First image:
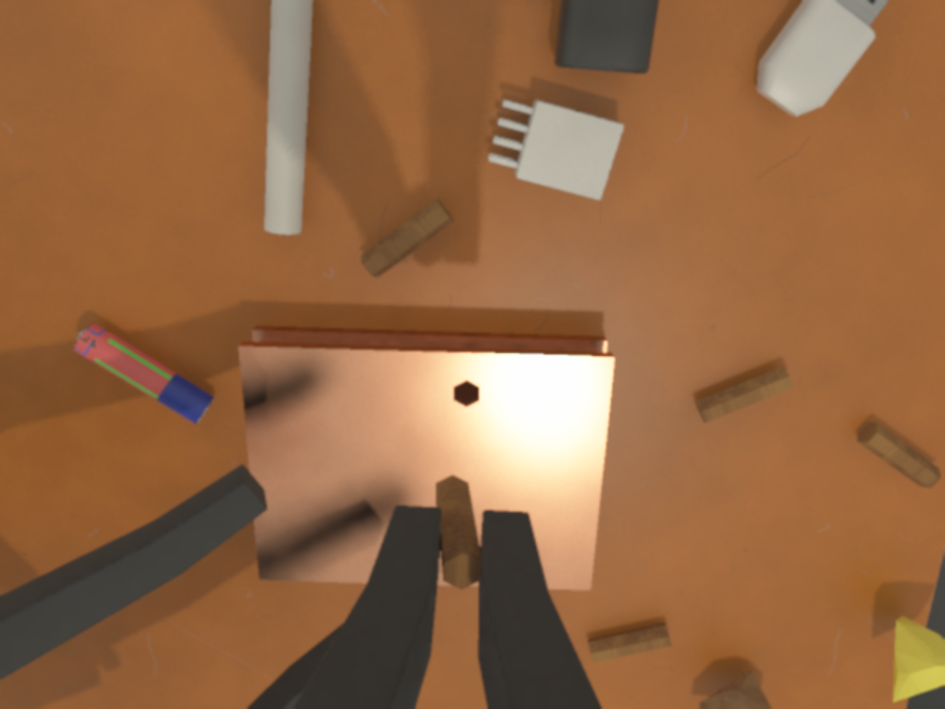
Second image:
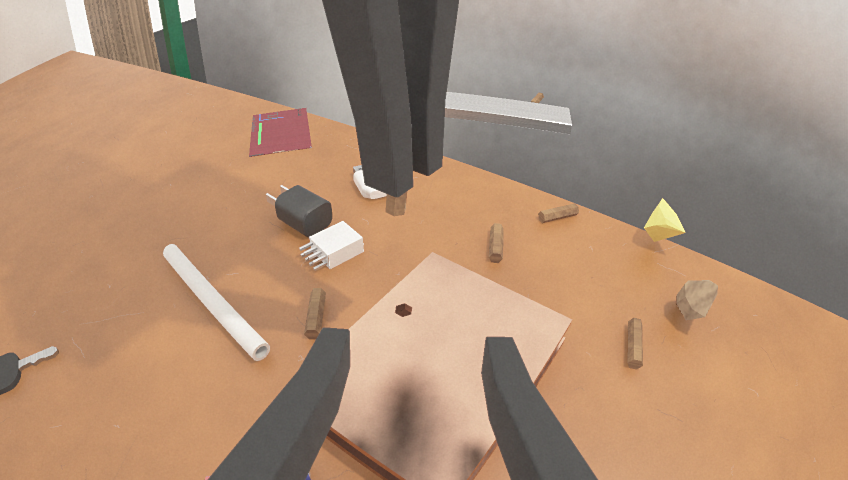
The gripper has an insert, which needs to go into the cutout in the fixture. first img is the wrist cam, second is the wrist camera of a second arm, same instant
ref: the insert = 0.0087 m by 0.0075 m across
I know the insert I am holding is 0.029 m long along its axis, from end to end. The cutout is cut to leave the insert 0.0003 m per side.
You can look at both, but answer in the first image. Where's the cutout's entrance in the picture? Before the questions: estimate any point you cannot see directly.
(466, 393)
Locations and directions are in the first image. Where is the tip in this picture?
(451, 490)
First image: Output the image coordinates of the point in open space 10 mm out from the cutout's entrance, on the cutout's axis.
(466, 407)
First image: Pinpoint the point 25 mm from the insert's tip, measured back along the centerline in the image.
(460, 557)
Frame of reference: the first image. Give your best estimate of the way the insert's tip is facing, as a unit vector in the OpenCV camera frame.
[-0.10, -0.37, 0.92]
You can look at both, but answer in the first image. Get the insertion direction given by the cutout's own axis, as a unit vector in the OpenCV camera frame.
[0.01, -0.36, 0.93]
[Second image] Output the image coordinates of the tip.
(395, 210)
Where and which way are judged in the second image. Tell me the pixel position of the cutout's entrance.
(403, 310)
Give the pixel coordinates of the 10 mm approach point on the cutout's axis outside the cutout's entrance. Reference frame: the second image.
(403, 295)
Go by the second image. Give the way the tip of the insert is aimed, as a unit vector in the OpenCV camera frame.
[-0.10, 0.82, 0.57]
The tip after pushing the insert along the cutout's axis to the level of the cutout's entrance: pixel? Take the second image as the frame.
(397, 310)
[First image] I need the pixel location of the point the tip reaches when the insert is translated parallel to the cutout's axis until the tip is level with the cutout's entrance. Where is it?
(459, 386)
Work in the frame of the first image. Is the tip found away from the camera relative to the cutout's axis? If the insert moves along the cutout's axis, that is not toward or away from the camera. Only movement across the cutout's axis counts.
no
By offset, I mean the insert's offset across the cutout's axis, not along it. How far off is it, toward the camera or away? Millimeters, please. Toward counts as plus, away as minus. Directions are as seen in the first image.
+2 mm
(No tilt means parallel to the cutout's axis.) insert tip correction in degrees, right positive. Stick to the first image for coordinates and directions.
6
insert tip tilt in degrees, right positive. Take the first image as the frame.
-6
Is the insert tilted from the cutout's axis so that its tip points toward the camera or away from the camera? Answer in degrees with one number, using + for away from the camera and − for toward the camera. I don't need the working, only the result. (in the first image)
0
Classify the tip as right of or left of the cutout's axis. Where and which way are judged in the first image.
left
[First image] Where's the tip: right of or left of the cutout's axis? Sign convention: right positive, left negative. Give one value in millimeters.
-2
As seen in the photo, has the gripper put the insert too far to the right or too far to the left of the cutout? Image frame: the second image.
It has put it too far to the left.
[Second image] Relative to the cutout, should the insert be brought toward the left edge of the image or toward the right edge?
It should be brought toward the right edge.
